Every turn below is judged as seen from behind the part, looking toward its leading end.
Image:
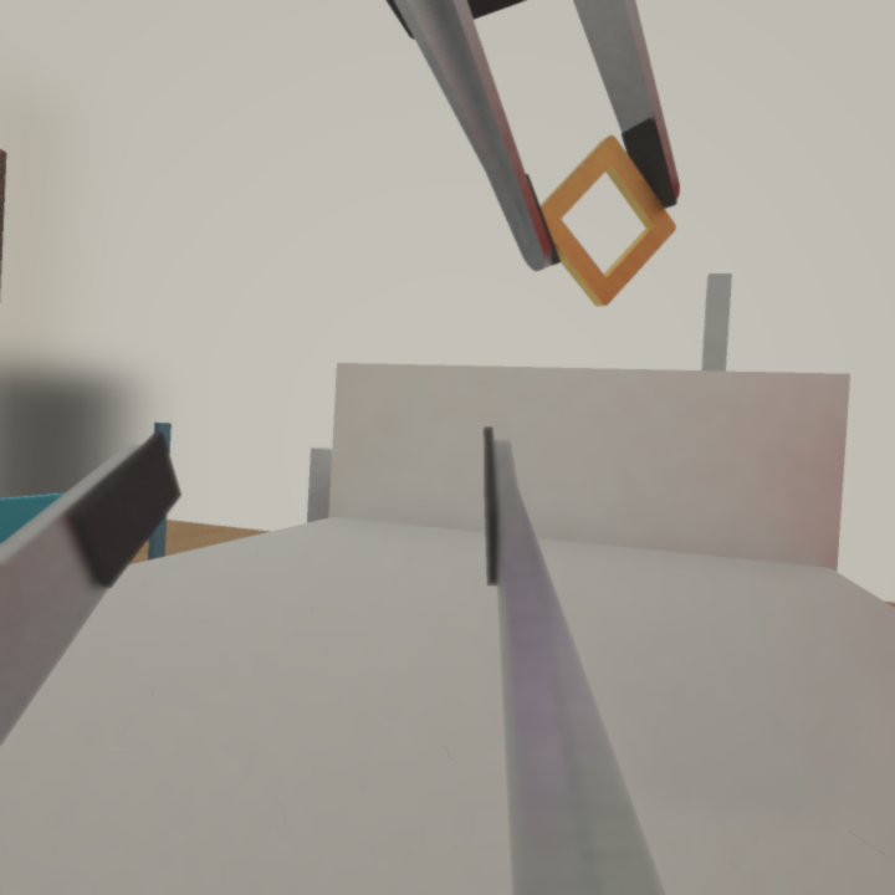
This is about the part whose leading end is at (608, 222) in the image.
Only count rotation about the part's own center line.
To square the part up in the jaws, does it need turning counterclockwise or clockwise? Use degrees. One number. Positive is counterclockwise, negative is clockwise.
19

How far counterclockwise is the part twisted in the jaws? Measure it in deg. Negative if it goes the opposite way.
-19
